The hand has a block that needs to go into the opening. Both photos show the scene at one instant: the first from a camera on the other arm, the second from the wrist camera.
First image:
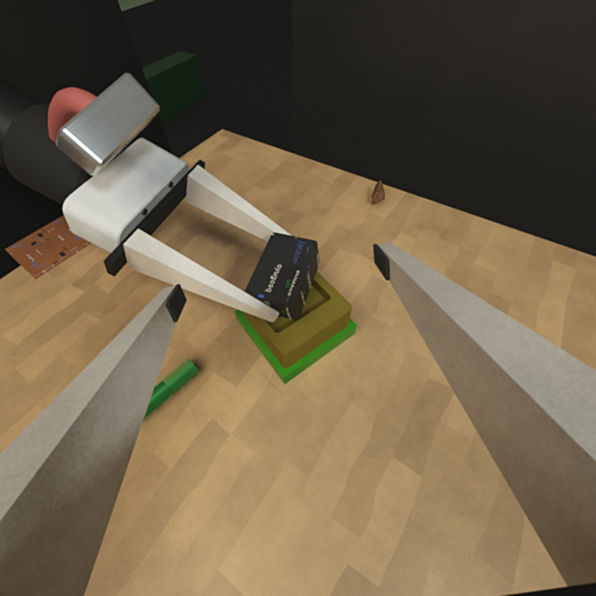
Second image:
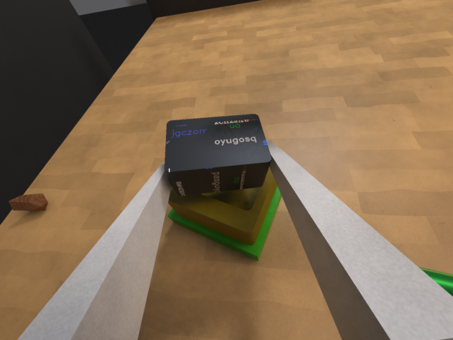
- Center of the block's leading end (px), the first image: (287, 284)
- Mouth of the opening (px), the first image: (291, 299)
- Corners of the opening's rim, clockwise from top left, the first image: (250, 301), (304, 269), (332, 298), (276, 334)
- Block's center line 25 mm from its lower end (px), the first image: (282, 268)
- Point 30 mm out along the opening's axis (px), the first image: (290, 279)
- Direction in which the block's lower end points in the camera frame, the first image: [0.14, 0.46, 0.88]
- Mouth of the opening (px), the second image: (224, 176)
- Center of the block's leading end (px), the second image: (217, 166)
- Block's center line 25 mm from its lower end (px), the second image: (216, 143)
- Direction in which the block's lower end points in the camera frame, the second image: [-0.01, 0.56, 0.83]
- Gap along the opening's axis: 19 mm
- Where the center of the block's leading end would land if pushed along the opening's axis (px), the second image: (221, 180)
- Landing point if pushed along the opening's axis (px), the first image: (288, 296)
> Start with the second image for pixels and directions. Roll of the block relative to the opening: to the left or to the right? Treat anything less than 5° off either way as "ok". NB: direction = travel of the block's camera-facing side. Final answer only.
Right
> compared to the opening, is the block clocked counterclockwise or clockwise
counterclockwise
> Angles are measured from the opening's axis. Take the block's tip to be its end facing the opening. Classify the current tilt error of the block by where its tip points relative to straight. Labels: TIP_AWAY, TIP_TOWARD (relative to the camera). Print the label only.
TIP_AWAY
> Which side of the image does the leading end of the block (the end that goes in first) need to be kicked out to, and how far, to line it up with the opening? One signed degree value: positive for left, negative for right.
-9°
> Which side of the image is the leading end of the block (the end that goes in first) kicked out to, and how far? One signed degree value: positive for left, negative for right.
9°
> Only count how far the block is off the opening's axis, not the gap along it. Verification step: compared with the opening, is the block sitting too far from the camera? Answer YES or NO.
NO
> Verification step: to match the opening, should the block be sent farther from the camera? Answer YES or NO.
YES
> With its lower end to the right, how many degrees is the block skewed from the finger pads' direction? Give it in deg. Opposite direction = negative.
-9
